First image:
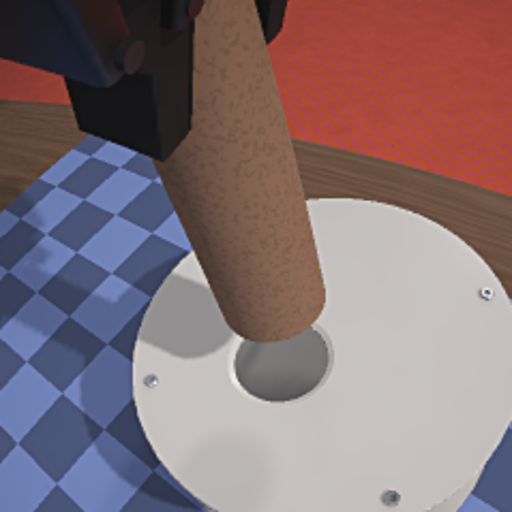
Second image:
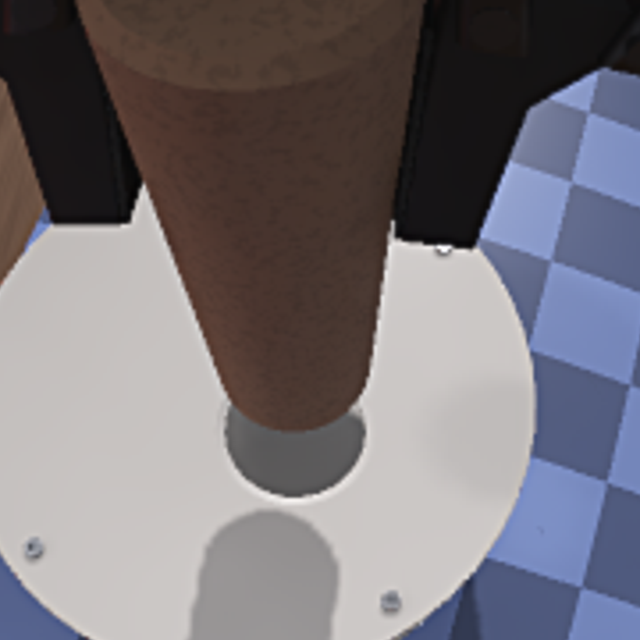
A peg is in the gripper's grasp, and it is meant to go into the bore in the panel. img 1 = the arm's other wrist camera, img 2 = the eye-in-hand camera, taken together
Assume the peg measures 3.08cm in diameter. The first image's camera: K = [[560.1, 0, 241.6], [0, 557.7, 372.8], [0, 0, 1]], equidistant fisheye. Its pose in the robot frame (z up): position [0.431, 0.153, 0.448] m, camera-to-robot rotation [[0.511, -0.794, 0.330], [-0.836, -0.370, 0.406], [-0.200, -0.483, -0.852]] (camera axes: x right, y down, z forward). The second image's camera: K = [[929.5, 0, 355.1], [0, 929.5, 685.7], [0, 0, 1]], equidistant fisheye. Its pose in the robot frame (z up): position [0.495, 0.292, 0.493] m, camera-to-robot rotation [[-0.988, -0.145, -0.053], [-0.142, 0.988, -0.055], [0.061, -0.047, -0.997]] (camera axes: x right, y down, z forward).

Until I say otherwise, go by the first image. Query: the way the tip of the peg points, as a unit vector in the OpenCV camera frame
[0.25, 0.53, 0.81]
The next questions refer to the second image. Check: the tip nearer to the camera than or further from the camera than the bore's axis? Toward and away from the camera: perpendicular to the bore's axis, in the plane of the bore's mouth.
further
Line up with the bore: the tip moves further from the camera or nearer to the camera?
nearer
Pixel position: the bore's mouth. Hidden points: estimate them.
[295, 428]
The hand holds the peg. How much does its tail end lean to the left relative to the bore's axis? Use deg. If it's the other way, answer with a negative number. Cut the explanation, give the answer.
2
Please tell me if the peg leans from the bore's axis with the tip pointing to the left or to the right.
right
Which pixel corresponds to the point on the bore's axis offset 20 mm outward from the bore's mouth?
[295, 399]
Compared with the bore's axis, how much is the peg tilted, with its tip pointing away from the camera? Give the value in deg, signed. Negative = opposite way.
4
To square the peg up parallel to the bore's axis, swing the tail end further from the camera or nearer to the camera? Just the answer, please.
further
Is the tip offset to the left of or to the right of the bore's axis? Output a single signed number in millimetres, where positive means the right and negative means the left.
0.0
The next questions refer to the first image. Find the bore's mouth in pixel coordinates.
[280, 357]
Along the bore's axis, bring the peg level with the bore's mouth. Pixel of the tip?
[289, 359]
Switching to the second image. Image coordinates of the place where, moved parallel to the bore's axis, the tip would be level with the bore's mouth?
[294, 415]
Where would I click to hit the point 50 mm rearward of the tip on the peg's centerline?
[283, 260]
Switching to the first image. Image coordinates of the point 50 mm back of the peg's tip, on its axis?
[230, 171]
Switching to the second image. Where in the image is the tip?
[294, 362]
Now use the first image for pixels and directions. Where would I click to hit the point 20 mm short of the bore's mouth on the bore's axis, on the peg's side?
[271, 325]
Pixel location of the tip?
[275, 304]
